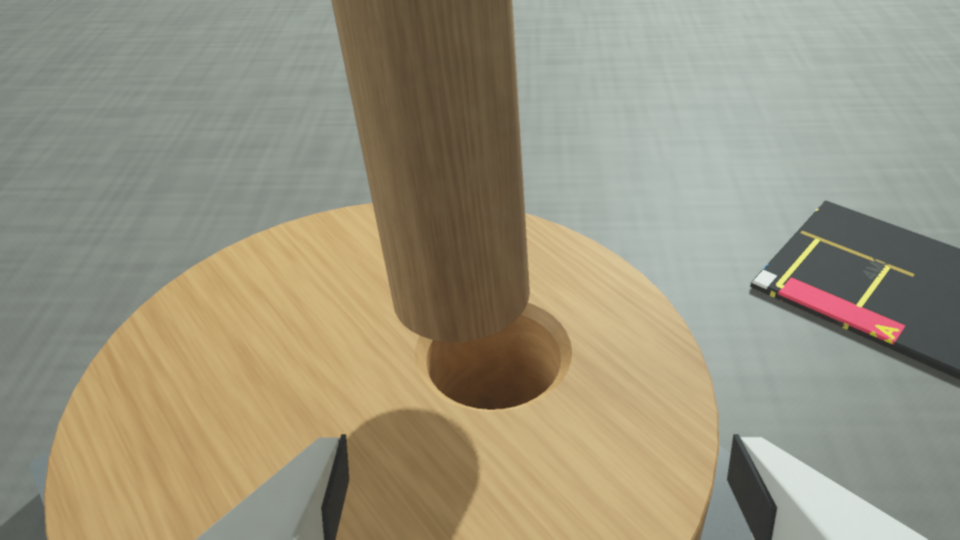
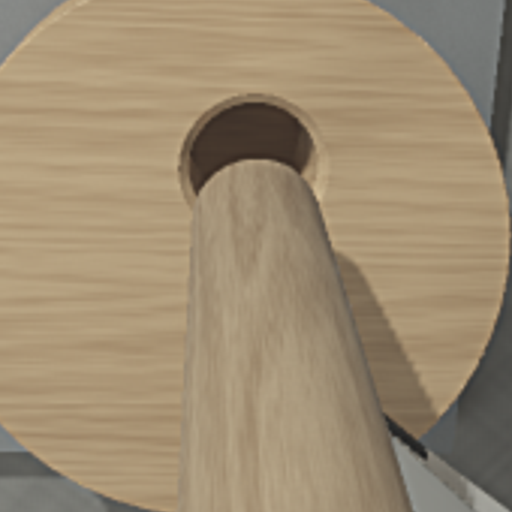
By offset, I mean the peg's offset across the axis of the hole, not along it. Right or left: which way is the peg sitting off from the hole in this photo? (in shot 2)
left
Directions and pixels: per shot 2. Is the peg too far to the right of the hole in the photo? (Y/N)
N
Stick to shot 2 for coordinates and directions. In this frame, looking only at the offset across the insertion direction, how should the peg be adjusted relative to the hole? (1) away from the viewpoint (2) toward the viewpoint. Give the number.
2
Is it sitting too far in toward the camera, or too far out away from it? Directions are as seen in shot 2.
Too far out away from it
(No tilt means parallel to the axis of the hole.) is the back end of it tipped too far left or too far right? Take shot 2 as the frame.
left
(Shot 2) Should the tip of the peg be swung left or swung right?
It should be swung left.
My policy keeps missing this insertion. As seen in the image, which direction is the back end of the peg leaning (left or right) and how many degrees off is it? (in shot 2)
Left, 3 degrees
